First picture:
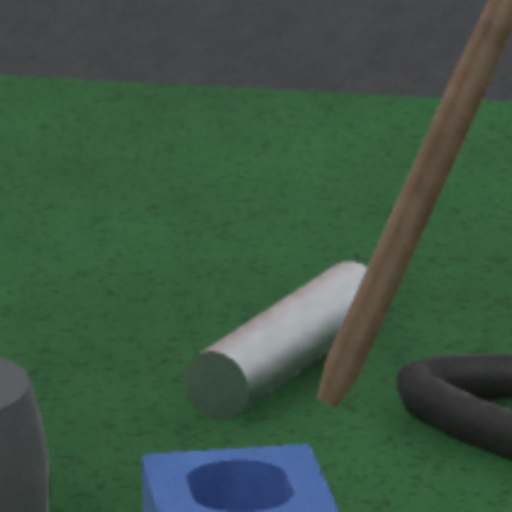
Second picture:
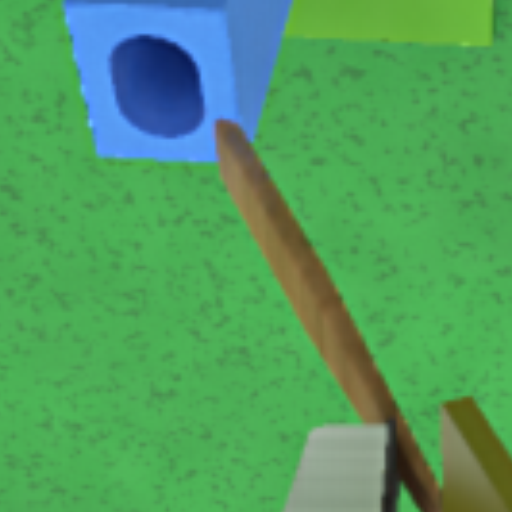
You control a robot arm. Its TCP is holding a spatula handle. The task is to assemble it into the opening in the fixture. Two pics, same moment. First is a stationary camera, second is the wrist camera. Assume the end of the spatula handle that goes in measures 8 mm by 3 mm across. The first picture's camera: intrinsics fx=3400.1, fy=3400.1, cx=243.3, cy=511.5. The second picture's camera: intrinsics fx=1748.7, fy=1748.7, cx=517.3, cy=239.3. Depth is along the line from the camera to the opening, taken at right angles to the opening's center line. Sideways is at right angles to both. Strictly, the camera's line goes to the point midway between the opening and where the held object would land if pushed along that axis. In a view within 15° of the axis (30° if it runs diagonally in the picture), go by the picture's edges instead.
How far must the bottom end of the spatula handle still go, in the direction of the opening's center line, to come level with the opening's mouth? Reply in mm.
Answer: 9 mm
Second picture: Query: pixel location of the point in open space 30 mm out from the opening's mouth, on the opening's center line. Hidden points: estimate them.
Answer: (94, 268)
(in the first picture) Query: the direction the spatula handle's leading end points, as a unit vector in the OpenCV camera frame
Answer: [-0.41, 0.91, 0.07]
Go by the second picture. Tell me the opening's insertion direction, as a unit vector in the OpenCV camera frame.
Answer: [0.08, -0.70, 0.71]
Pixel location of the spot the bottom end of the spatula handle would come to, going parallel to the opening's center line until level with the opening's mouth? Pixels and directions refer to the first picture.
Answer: (327, 478)
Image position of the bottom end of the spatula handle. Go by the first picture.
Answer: (326, 402)
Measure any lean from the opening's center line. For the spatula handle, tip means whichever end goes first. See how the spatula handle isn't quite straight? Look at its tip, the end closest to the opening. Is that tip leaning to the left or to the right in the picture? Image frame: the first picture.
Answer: Left
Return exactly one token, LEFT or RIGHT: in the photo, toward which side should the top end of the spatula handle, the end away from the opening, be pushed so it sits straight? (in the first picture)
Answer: LEFT
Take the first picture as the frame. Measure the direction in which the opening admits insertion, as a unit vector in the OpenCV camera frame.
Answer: [0.02, 0.93, 0.36]
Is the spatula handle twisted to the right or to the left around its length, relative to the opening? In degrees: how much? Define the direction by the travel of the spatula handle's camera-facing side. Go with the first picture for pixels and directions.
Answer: Left, 3°
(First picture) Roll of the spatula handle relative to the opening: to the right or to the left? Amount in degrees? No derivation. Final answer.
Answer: Left, 3°
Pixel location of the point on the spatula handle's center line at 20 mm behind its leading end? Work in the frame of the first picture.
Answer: (403, 229)
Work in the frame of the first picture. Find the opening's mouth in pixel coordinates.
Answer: (239, 485)
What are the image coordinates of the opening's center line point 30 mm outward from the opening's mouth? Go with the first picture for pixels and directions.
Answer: (233, 213)
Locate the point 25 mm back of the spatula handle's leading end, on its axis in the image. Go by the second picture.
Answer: (283, 243)
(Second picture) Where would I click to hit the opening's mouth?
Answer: (157, 87)
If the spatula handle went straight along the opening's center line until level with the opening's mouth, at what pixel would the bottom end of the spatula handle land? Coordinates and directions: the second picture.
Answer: (236, 89)
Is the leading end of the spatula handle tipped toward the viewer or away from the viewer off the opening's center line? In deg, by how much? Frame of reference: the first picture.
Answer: Toward, 17°
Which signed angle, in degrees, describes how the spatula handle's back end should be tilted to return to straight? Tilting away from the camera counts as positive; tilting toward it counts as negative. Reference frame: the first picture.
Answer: -17°
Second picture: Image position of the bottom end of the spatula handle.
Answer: (222, 136)
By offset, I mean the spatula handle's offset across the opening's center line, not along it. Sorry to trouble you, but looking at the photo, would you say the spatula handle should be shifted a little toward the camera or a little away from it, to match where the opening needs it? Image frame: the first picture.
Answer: toward
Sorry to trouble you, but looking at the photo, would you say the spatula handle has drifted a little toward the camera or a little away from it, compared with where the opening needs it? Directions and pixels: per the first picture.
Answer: away
